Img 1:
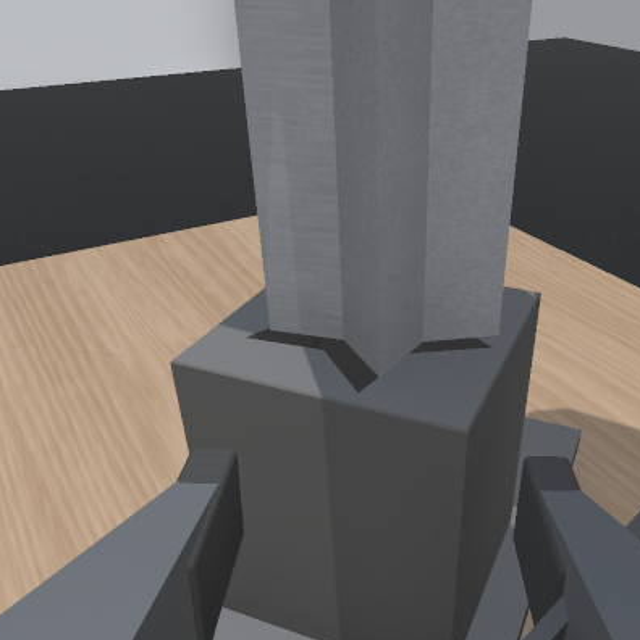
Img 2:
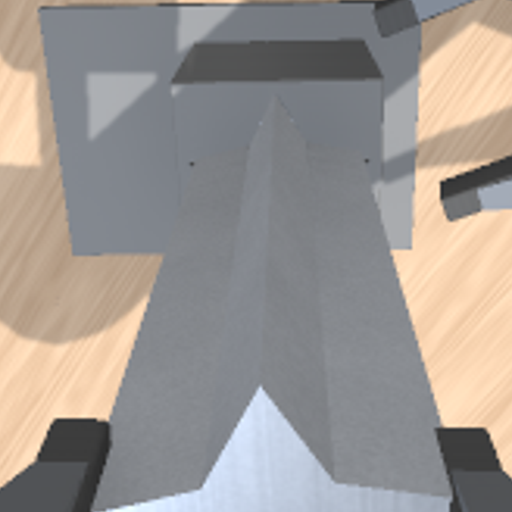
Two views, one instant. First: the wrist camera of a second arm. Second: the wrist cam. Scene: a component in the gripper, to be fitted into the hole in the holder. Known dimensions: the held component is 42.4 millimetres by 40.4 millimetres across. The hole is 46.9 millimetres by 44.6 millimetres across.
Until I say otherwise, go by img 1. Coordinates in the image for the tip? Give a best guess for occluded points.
(385, 315)

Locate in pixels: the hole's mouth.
(372, 323)

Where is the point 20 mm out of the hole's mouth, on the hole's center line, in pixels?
(370, 225)

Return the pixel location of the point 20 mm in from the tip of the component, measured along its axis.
(385, 215)

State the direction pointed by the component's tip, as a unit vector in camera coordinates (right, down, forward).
[-0.01, 0.82, 0.57]

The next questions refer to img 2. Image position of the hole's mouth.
(280, 189)

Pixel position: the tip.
(280, 181)

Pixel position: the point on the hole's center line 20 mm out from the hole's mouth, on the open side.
(279, 214)

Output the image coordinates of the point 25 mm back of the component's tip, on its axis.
(279, 212)

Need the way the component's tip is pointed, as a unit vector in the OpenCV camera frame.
[-0.02, -0.46, 0.89]

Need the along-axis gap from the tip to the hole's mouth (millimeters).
2.4 mm

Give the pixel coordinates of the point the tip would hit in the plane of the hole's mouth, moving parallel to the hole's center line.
(280, 178)

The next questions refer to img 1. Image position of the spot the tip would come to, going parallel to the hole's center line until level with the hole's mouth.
(385, 326)

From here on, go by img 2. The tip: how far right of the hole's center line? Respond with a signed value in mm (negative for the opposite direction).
-0.1

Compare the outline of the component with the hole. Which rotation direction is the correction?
Clockwise

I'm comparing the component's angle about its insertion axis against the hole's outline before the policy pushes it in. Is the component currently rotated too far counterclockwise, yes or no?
Yes.

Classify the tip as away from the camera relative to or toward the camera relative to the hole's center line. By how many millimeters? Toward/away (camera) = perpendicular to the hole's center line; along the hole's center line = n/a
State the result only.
Toward, 3.0 mm

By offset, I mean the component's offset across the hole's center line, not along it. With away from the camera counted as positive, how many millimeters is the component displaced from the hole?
-3.0 mm
